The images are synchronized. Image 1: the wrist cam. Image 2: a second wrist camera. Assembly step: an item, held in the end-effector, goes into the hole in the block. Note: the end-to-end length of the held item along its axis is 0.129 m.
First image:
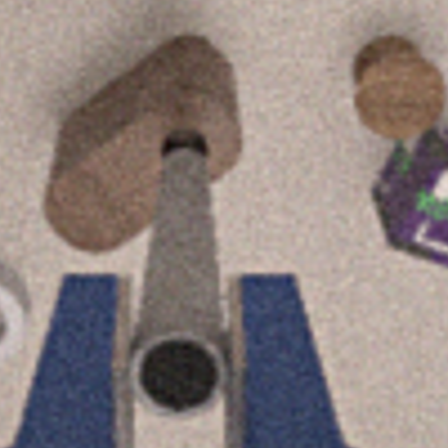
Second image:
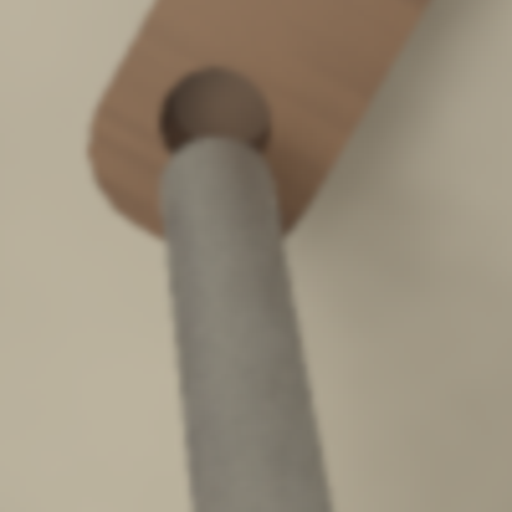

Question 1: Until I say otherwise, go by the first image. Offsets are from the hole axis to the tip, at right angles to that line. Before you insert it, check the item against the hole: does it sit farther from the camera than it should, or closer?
Closer

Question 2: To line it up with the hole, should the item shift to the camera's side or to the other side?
the other side

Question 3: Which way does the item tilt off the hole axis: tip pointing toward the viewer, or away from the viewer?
Away

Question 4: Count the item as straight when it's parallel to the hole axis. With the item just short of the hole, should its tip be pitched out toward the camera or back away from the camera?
Out toward the camera
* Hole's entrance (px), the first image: [184, 149]
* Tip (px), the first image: [185, 172]
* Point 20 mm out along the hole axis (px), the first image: [184, 190]
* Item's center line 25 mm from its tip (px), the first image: [184, 193]
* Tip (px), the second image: [216, 187]
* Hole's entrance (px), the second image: [215, 123]
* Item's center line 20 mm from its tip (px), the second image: [231, 297]
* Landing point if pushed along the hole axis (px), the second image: [226, 150]
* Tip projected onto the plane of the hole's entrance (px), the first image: [184, 138]

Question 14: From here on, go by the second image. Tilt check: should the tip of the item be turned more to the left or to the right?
right

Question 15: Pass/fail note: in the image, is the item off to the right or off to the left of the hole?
Off to the right

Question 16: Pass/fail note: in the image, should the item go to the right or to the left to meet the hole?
To the left
